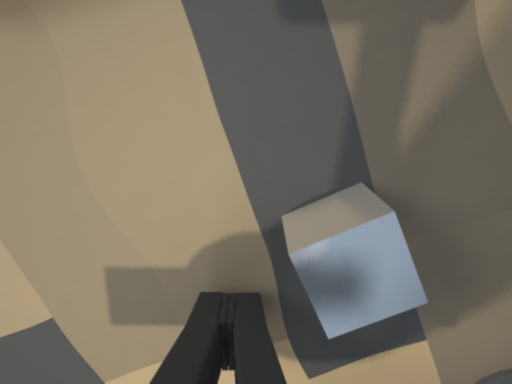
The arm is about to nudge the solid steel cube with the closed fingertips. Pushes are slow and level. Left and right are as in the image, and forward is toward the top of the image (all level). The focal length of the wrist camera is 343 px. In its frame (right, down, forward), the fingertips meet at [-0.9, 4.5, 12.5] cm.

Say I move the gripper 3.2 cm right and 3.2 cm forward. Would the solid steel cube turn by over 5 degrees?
Yes.
